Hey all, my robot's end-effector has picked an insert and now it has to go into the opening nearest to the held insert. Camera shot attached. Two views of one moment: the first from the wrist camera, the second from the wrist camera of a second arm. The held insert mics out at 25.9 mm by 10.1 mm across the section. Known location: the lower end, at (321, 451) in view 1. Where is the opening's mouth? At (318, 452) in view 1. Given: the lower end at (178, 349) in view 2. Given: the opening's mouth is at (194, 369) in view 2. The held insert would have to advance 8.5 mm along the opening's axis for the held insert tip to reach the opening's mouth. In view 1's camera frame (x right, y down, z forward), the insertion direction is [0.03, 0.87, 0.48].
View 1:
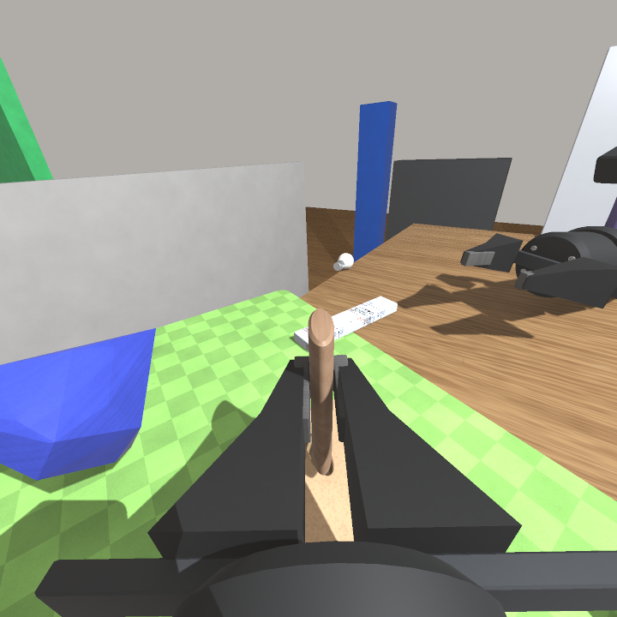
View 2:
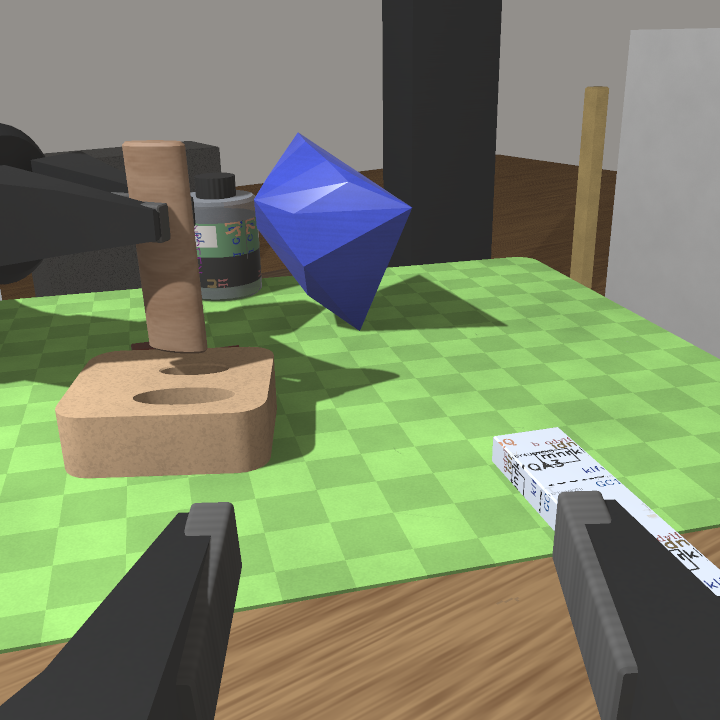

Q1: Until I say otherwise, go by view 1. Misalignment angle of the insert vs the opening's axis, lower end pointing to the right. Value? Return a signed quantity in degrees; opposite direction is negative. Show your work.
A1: Lower end at (321, 451)
50 mm back along its center line: (321, 380)
If it were straight, that would be at (320, 379)
The difference has a component of 0.8 px to the right
At about 2.3 px/mm, that's 0.8 / 2.3 = 0.3 mm
Its top leans asin(0.3 / 50) = 0° that way
Final answer: 0

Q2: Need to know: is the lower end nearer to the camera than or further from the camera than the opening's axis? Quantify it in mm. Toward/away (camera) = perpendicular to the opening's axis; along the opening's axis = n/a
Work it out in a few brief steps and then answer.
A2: View 1: lower end at (321, 451), opening at (318, 452)
View 2: lower end at (178, 349), opening at (194, 369)
Let g be the gap along the axis, d the offset away from view 1's camera, and s the offset to the right in view 1
s ≈ 1.8 mm
In view 1 it looks 0.4 mm out along the axis: 0.56 g + 0.83 d - 0.01 s = 0.4
In view 2 it looks 8.4 mm out along the axis: 0.93 g - 0.2 d - 0.3 s = 8.4
Solving: g = 8.5 mm, d = -5.2 mm
Final answer: Nearer, 5.2 mm

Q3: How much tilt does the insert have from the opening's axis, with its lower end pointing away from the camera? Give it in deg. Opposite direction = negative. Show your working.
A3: Lower end at (321, 451)
50 mm back along its center line: (321, 380)
If it were straight, that would be at (320, 379)
The difference has a component of 1.5 px nearer to the camera
At about 1.62 px/mm, that's 1.5 / 1.62 = 0.9 mm
Its top leans asin(0.9 / 50) = 1° that way, so its lower end points further from the camera
Final answer: 1

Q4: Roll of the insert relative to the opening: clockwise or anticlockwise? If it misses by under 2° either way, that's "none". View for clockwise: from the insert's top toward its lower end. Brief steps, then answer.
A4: Across its lower end, its midline runs from (314, 451) to (329, 451)
Matched to the opening, that would run from (315, 454) to (328, 448)
So it's rolled about 23° clockwise
Final answer: Clockwise
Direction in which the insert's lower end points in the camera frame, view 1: [0.03, 0.87, 0.50]
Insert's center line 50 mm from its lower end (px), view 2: (163, 223)
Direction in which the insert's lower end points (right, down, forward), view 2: [0.04, 0.93, 0.37]
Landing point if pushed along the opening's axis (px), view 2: (180, 369)
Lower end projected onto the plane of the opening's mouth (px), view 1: (322, 461)

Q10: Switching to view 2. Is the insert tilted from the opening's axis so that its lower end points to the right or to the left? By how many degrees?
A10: Right, 1°
